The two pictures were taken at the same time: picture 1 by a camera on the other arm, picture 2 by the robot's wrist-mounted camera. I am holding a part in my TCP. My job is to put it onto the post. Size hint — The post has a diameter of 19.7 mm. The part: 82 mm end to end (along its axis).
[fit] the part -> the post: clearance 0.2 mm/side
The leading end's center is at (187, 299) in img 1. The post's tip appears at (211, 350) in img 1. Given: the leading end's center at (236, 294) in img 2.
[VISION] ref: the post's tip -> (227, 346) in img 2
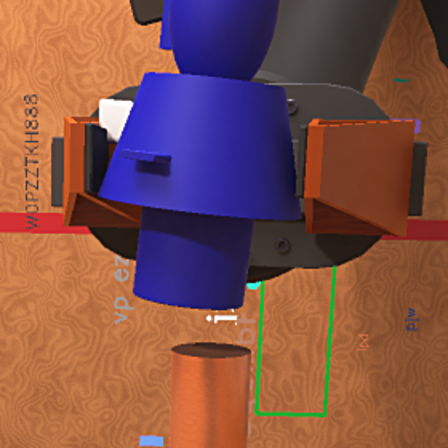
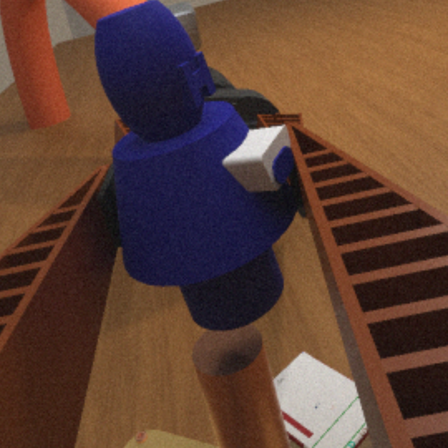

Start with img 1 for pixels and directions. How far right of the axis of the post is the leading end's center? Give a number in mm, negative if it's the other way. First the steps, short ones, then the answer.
Leading end at (187, 299), post at (211, 350)
Gap along the axis ≈ 12.8 mm
Pushed straight on, it lands at (186, 351)
Its miss has a component of 25.1 px left
Scale that way ≈ 4.08 px/mm
Offset = 25.1 / 4.08 = 6.2 mm
Final answer: -6.2
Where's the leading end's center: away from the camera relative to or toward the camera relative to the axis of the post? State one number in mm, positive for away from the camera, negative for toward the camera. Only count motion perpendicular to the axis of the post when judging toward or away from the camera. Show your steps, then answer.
Img 1: leading end at (187, 299), post at (211, 350)
Img 2: leading end at (236, 294), post at (227, 346)
Let g be the gap along the axis, d the offset away from img 1's camera, and s the offset to the right in img 1
s ≈ -6.1 mm
In img 1 it looks 12.1 mm out along the axis: 0.98 g + 0.19 d = 12.1
In img 2 it looks 11.2 mm out along the axis: 0.78 g - 0.63 d + 0.05 s = 11.2
Solving: g = 12.8 mm, d = -2.4 mm
Final answer: -2.4
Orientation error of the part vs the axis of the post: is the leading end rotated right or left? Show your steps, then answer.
Leading end at (187, 299)
50 mm back along its center line: (214, 82)
If it were straight, that would be at (194, 81)
The difference has a component of 20.6 px right
At about 4.39 px/mm, that's 20.6 / 4.39 = 4.7 mm
Its upper end leans asin(4.7 / 50) = 5° that way, so its leading end points left
Final answer: Left
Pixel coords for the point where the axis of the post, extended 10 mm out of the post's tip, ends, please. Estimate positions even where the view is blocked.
(212, 309)
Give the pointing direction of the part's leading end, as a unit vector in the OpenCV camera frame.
[-0.11, 0.96, 0.27]
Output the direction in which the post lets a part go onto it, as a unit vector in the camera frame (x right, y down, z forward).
[-0.01, 0.97, 0.26]
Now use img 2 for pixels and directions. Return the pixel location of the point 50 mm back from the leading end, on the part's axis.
(173, 129)
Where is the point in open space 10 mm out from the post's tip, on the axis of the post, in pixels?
(218, 315)
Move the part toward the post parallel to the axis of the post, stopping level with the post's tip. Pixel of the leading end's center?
(247, 334)
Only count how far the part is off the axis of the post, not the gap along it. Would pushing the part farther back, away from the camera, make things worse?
Yes
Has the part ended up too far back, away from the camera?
Yes
